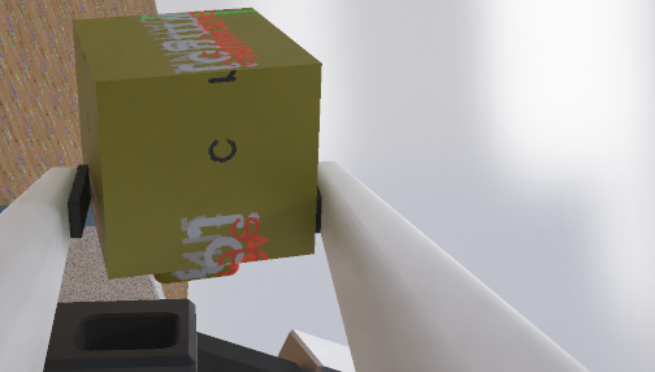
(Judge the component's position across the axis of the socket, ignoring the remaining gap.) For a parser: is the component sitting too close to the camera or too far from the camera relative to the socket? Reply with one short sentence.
It is too far from the camera.

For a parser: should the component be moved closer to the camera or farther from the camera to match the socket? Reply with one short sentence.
It should be moved closer to the camera.

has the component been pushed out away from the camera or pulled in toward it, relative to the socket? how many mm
pushed out away from the camera, 2.6 mm

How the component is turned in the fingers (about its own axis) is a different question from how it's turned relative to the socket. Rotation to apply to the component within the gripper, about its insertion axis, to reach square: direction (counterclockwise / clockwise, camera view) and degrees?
clockwise, 12°

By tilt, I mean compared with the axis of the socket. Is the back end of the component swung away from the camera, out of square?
No

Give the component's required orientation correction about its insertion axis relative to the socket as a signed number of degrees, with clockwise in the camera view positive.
12°

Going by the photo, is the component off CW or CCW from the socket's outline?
It's off 12° CCW.

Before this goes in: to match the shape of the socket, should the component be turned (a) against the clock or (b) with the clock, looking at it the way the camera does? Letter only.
b

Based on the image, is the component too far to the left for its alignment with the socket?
No

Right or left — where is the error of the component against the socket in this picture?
Right

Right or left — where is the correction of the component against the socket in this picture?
Left
